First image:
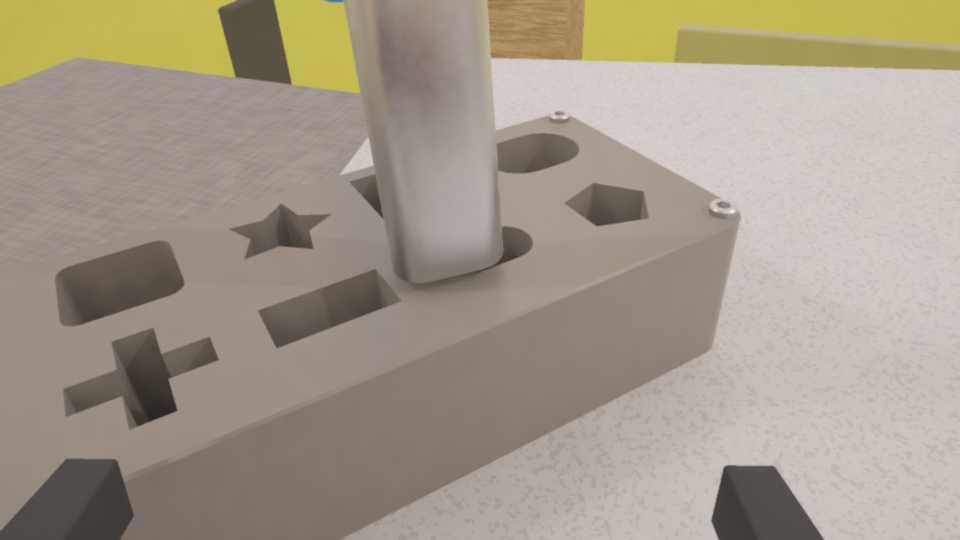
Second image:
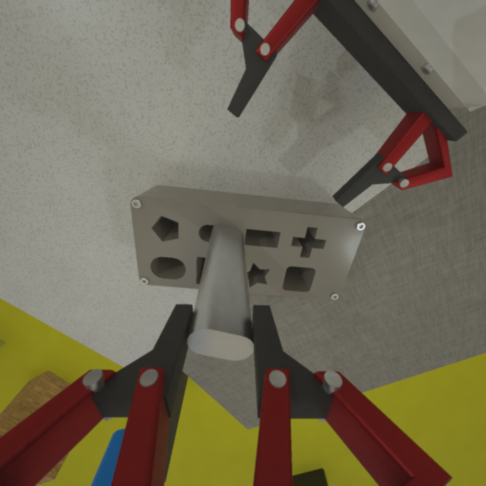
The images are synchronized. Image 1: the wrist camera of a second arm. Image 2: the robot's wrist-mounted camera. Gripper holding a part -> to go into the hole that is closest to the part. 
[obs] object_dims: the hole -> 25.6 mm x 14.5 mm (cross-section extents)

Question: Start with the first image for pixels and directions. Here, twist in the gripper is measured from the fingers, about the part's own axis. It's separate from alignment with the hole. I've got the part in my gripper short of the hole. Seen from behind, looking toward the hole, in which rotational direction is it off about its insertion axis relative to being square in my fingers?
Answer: Clockwise
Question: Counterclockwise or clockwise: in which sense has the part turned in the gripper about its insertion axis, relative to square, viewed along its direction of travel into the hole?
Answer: Clockwise
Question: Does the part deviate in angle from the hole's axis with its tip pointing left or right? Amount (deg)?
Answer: right, 2°
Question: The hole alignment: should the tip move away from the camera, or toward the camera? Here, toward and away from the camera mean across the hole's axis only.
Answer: away
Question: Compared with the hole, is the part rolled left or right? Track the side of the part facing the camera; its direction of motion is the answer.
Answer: left
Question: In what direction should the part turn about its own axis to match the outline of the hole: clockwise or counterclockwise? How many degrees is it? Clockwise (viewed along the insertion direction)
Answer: counterclockwise, 13°
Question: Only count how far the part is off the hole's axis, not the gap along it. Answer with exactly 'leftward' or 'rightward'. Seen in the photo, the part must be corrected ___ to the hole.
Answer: rightward
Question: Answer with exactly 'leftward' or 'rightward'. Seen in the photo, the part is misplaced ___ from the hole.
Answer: leftward
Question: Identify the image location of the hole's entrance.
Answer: [482, 250]
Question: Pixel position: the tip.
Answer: [448, 258]
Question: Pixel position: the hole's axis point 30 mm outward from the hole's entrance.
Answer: [476, 130]
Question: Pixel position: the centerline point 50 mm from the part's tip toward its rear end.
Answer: [420, 30]
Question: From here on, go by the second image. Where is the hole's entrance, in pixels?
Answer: [214, 234]
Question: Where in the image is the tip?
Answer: [227, 234]
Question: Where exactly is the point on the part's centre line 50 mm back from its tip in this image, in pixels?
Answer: [225, 271]
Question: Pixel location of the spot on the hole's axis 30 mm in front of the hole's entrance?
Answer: [210, 252]
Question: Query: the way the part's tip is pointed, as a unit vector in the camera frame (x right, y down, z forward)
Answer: [-0.03, -0.46, 0.89]
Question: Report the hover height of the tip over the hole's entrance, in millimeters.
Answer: 3.0 mm
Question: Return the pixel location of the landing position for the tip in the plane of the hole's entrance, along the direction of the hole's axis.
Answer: [227, 232]
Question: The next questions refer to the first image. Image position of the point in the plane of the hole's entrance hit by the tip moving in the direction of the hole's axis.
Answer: [449, 268]
